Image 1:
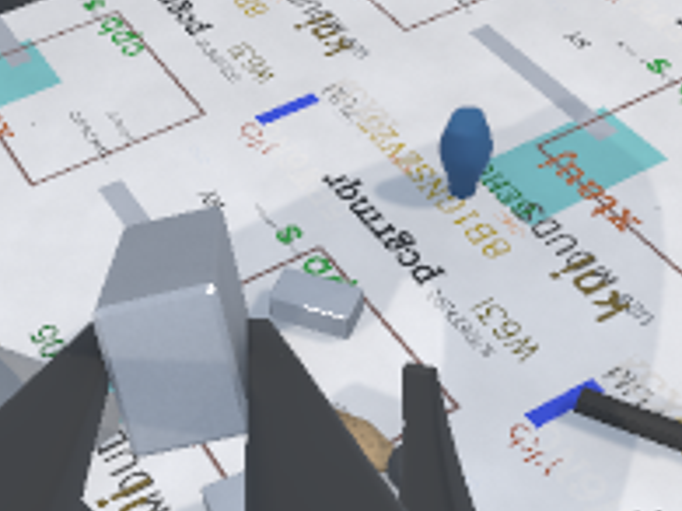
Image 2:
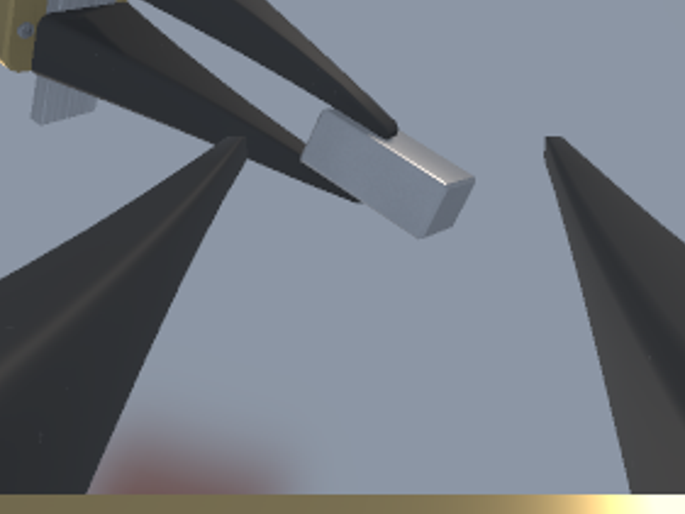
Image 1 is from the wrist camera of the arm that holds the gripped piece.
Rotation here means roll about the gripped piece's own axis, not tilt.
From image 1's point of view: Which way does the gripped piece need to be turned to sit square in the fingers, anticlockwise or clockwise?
clockwise
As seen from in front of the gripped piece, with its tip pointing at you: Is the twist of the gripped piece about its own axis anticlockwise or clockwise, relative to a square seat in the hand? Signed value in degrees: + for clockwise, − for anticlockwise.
+13
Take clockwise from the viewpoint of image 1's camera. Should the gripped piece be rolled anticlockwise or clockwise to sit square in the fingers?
clockwise
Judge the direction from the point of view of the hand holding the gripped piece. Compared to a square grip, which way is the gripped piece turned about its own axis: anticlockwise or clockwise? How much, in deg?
anticlockwise, 13 degrees
